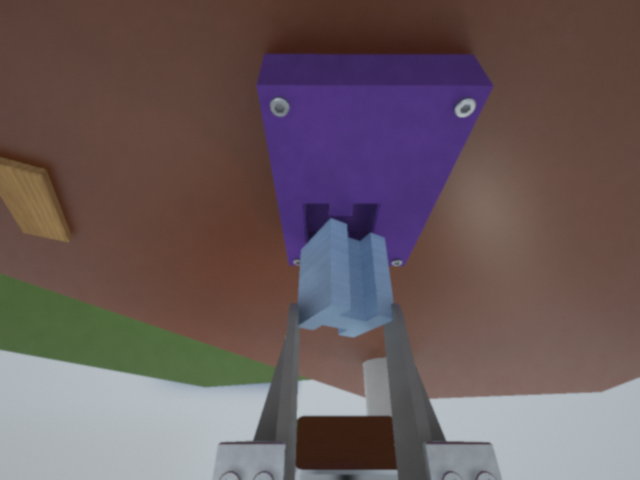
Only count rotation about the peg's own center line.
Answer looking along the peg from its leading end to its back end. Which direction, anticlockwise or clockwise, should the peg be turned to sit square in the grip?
clockwise
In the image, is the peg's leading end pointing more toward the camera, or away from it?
away
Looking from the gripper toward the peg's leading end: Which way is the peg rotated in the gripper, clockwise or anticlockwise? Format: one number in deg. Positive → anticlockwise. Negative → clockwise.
-29
